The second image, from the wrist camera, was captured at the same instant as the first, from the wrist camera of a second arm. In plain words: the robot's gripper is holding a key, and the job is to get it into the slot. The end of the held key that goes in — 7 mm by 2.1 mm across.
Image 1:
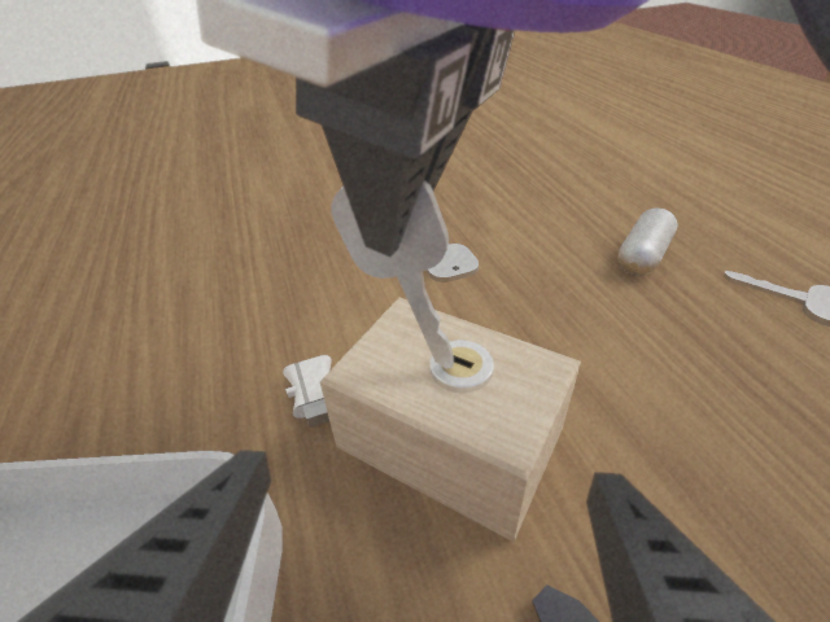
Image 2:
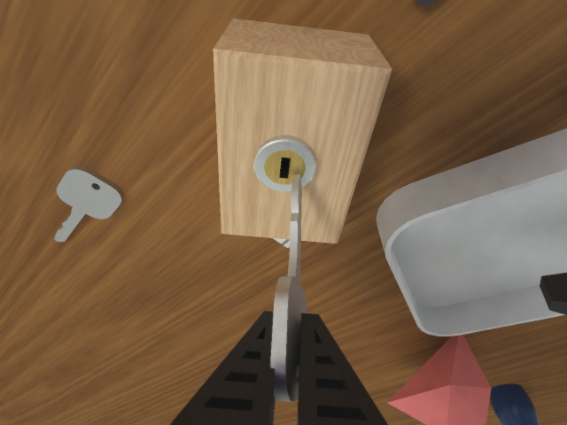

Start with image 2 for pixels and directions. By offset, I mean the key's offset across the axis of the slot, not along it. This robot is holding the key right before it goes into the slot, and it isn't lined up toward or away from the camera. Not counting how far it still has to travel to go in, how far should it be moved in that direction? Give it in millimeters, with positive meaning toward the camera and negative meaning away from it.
+2 mm

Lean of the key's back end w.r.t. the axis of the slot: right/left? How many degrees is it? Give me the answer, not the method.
left, 1 deg

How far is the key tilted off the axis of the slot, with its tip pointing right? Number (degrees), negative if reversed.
1
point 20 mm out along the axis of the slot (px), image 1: (463, 313)
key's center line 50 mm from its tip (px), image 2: (291, 347)

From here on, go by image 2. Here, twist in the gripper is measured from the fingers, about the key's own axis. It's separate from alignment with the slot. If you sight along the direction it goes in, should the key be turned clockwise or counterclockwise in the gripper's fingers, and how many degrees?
Clockwise, 11 degrees

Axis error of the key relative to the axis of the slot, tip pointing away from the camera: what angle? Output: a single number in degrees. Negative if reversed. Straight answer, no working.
-21

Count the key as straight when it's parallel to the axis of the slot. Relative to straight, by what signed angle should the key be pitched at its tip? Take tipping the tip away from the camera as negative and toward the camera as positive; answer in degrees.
-21°
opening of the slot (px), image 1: (461, 361)
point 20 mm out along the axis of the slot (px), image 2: (283, 210)

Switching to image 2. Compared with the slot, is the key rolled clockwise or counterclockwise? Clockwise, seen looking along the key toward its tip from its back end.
counterclockwise

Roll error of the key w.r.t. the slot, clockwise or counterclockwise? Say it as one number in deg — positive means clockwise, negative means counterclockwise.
-18
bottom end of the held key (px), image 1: (449, 365)
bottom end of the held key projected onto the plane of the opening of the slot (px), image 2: (296, 174)
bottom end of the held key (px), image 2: (296, 176)
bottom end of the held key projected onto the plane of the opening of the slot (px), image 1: (449, 368)

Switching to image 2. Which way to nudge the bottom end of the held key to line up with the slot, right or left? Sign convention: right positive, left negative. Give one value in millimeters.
-4

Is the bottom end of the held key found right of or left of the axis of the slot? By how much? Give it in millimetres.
right, 4 mm
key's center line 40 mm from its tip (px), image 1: (401, 251)
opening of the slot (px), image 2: (284, 168)
